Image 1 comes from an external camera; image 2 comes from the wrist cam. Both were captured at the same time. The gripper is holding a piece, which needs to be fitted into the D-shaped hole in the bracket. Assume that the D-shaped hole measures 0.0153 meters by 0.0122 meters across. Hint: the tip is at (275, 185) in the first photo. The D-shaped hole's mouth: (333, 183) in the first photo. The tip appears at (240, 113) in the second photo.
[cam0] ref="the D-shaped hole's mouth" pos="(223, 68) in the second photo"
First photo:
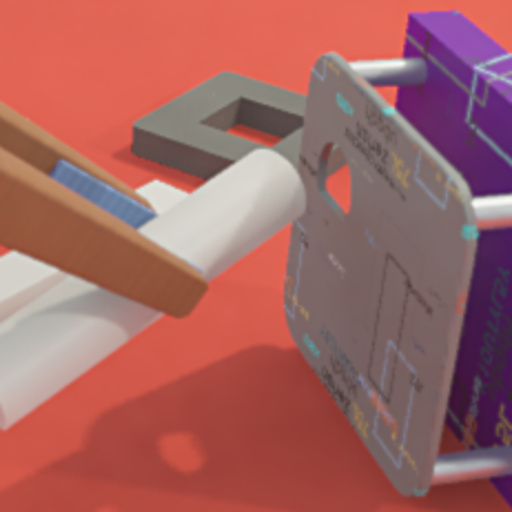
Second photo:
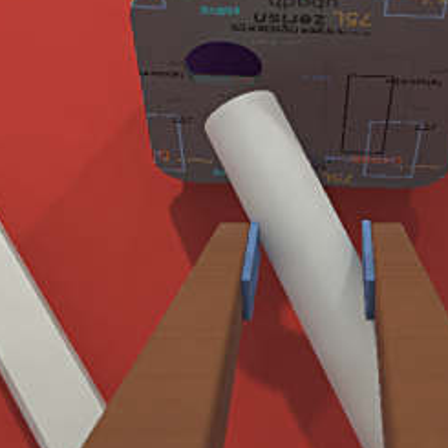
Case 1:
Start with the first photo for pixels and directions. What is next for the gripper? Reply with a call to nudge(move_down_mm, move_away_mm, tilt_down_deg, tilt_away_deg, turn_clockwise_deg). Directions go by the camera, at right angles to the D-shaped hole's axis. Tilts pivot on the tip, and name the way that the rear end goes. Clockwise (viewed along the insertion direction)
nudge(0.6, 4.8, -24, 19, 3)
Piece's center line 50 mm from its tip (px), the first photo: (71, 328)
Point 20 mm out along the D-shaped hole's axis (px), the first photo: (230, 192)
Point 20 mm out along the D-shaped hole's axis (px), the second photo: (217, 151)
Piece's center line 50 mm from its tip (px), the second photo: (362, 353)
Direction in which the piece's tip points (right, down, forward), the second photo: [-0.45, -0.85, 0.27]
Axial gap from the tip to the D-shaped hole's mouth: 13.1 mm
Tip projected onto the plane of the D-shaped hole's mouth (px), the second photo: (243, 59)
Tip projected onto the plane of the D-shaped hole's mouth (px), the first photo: (343, 179)
